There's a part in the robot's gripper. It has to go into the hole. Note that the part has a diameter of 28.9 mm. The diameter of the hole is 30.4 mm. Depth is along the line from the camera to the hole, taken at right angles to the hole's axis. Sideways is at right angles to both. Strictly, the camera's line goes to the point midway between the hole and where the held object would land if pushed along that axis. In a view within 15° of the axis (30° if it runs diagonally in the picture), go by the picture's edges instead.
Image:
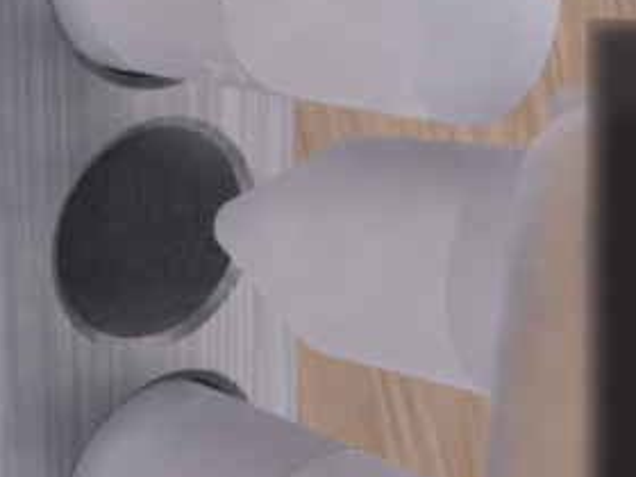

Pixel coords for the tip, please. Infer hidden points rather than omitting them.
(234, 224)
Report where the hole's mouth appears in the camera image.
(162, 233)
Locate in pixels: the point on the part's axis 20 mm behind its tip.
(329, 239)
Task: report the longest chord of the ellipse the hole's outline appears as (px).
223
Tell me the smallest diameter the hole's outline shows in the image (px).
173
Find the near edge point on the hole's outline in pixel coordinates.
(72, 208)
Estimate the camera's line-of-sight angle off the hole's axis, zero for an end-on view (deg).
37
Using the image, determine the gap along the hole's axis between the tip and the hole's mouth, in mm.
6.0
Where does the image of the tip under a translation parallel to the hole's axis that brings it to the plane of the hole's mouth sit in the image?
(209, 217)
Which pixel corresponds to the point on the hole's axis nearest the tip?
(188, 240)
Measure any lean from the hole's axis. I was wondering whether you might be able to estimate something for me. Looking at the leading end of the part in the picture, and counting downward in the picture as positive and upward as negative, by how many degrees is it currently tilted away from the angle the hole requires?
+4°
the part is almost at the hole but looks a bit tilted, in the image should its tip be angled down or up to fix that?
its tip should be angled up.
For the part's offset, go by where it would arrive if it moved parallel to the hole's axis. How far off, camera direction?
6.9 mm too far from the camera.
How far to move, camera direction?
6.9 mm toward the camera.
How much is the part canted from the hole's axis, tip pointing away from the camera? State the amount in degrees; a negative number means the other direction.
2
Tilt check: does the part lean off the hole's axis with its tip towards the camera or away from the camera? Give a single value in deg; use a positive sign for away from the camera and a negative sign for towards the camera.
2
